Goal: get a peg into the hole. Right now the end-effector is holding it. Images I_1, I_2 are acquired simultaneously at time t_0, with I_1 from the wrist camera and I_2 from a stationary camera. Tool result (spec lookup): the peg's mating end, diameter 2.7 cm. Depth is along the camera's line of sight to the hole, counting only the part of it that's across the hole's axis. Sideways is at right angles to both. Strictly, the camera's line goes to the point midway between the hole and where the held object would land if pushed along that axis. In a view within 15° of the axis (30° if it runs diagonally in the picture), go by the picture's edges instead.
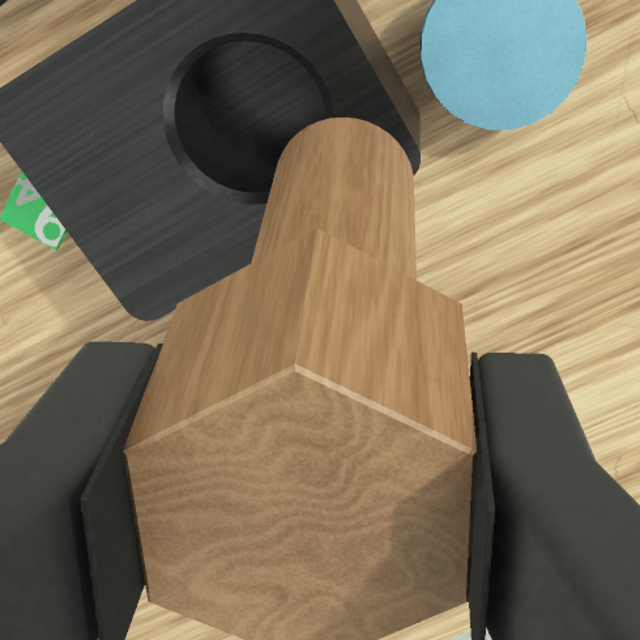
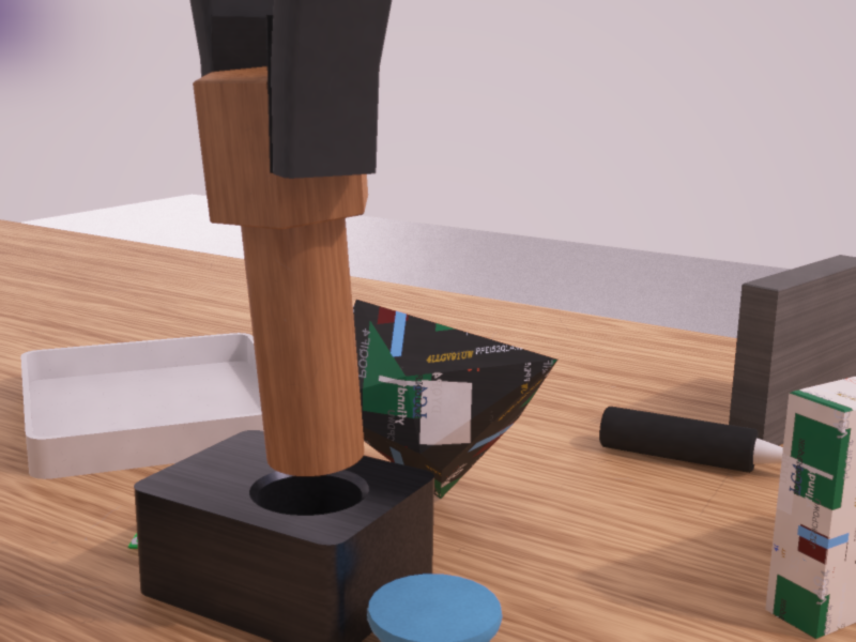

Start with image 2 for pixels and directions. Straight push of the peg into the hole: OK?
No. Tilt the peg's back end 4° right and 3° away from the camera, pivoting on its tip. Move the peg 2 mm left and 22 mm away from the camera. Then slide it straight in.
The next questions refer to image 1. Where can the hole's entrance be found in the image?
x=249, y=121
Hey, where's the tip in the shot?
x=344, y=184
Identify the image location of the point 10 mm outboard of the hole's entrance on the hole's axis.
x=242, y=133
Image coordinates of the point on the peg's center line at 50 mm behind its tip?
x=330, y=307
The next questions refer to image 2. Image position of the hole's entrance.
x=309, y=489
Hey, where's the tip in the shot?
x=315, y=454
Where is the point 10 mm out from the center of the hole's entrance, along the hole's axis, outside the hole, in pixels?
x=308, y=458
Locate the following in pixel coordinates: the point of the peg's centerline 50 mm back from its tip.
x=299, y=280
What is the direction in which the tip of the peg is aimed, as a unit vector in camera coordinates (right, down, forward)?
[0.05, 0.95, 0.32]
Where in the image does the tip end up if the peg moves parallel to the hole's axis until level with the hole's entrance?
x=316, y=521
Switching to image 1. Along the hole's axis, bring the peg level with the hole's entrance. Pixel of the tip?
x=350, y=156
